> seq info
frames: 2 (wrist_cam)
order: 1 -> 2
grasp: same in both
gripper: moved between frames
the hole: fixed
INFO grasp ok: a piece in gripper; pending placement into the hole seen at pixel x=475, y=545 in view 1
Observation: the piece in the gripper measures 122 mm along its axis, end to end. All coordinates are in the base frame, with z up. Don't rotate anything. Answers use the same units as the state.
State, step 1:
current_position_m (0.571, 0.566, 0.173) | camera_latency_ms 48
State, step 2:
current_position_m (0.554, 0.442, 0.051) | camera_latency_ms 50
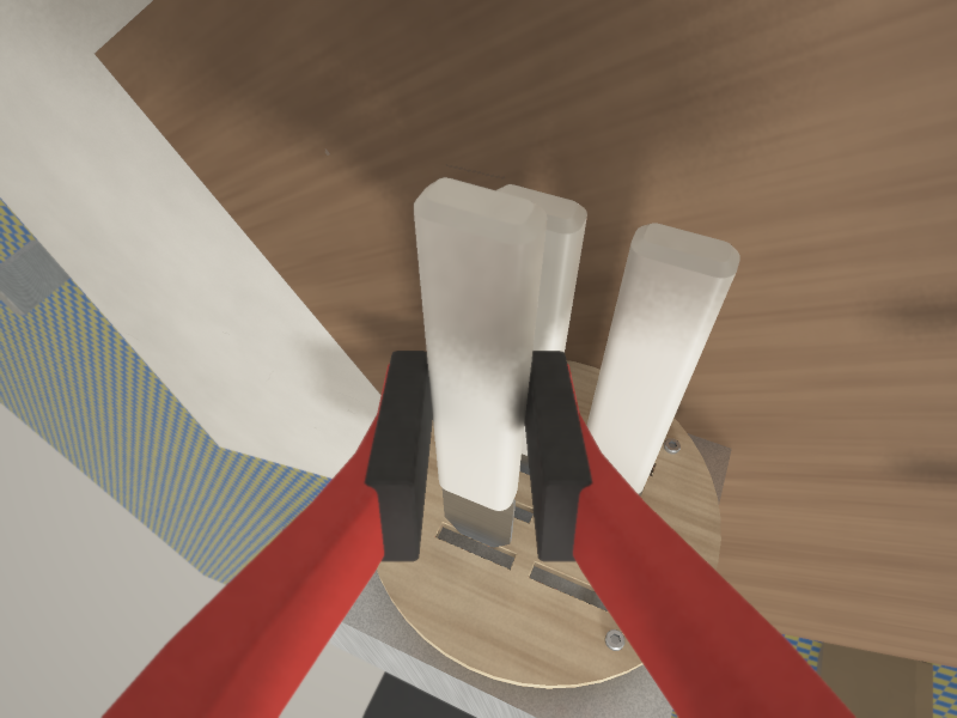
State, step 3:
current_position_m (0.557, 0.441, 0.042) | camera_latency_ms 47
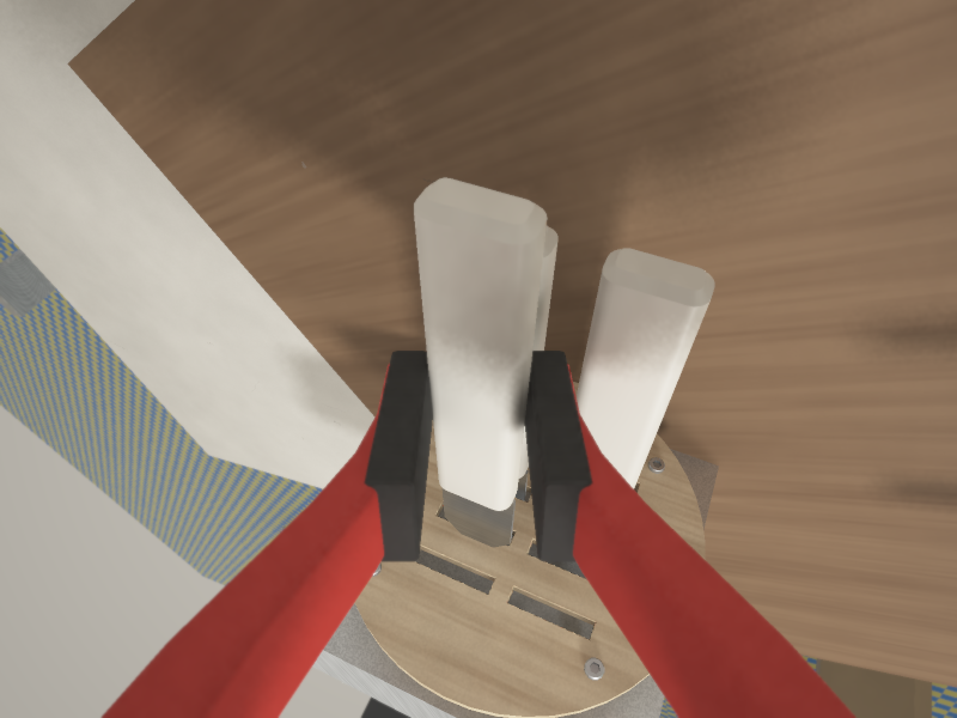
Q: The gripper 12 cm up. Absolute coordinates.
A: (0.557, 0.441, 0.162)
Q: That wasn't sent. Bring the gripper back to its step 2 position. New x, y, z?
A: (0.554, 0.442, 0.051)
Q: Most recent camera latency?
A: 47 ms
